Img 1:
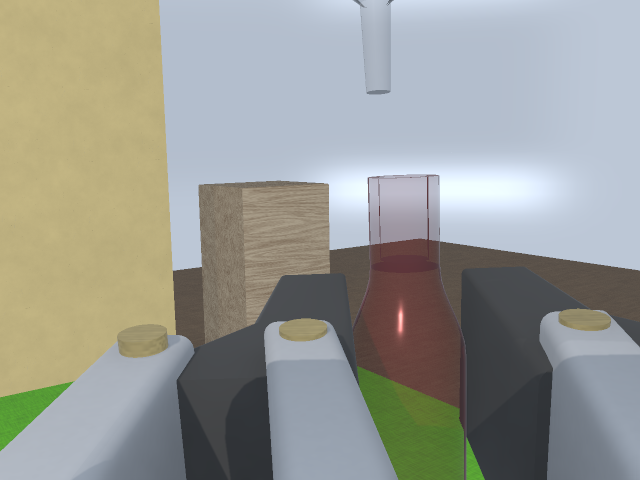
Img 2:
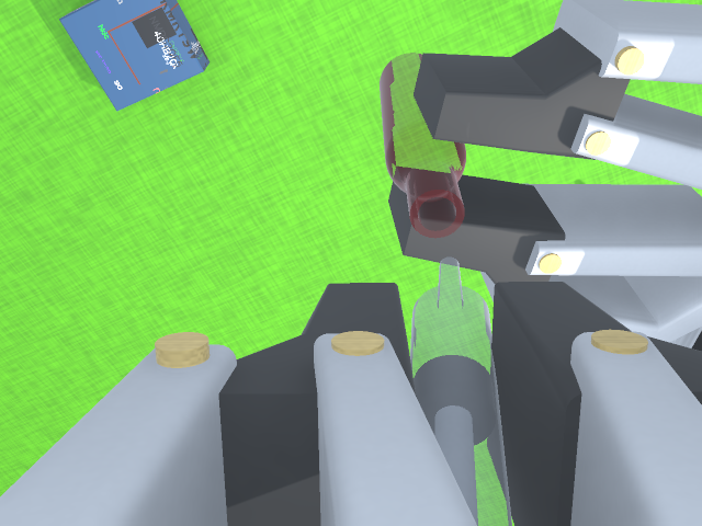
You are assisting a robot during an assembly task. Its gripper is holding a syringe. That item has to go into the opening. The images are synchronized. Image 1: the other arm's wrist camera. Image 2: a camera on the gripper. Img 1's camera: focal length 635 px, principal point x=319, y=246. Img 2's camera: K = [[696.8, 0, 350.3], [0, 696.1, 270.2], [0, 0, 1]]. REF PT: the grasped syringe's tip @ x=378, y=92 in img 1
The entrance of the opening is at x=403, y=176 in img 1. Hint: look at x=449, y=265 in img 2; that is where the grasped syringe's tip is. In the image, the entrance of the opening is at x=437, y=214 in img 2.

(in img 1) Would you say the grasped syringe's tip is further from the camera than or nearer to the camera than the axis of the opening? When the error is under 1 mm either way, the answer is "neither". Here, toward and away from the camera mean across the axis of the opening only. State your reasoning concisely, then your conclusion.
Img 1: tip at x=378, y=92, opening at x=403, y=176
Img 2: tip at x=449, y=265, opening at x=437, y=214
Let g be the gap along the axis, d the offset away from img 1's camera, and s the offset to the right in img 1
s ≈ -3.0 mm
In img 1 it looks 10.8 mm out along the axis: 1.0 g + 0.05 d = 10.8
In img 2 it looks 0.3 mm across the axis (right is positive): -0.86 d + 0.5 s = 0.3
Solving: g = 10.9 mm, d = -2.1 mm
Answer: nearer
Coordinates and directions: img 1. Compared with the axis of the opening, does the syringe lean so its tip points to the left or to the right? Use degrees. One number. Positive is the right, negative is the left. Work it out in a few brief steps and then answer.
Tip at x=378, y=92
10 mm back along its center line: x=375, y=12
If it were straight, that would be at x=376, y=10
The difference has a component of 1.1 px to the left
At about 7.96 px/mm, that's 1.1 / 7.96 = 0.1 mm
Its tail end leans asin(0.1 / 10) = 1° that way, so its tip points to the right
Answer: 1
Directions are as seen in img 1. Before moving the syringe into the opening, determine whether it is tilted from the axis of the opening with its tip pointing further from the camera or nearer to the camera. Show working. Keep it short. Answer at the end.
Tip at x=378, y=92
10 mm back along its center line: x=375, y=12
If it were straight, that would be at x=376, y=10
The difference has a component of 1.6 px further from the camera
At about 1.67 px/mm, that's 1.6 / 1.67 = 1.0 mm
Its tail end leans asin(1.0 / 10) = 6° that way, so its tip points nearer to the camera
Answer: nearer
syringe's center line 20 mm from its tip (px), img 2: x=451, y=341
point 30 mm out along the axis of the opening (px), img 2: x=458, y=319
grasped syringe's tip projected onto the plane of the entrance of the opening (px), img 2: x=442, y=231
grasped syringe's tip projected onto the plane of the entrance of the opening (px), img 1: x=380, y=177
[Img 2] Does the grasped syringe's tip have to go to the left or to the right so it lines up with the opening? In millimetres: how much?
0.3 mm left
